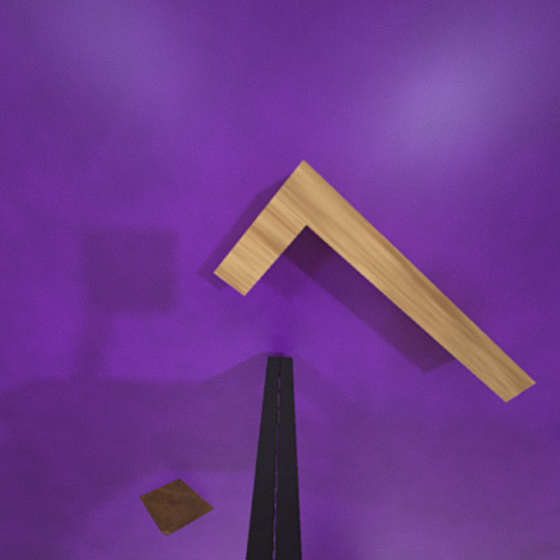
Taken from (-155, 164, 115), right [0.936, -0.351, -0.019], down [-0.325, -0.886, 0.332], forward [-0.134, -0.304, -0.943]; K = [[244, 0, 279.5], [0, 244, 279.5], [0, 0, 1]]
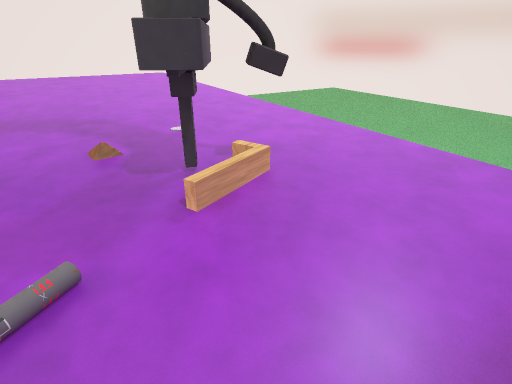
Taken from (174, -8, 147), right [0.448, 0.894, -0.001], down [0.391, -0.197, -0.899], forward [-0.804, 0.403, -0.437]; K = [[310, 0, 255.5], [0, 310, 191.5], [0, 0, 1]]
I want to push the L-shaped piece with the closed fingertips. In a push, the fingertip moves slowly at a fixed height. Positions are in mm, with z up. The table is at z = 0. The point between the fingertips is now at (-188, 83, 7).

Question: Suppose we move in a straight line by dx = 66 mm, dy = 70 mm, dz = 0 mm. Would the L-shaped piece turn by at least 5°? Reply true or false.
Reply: true
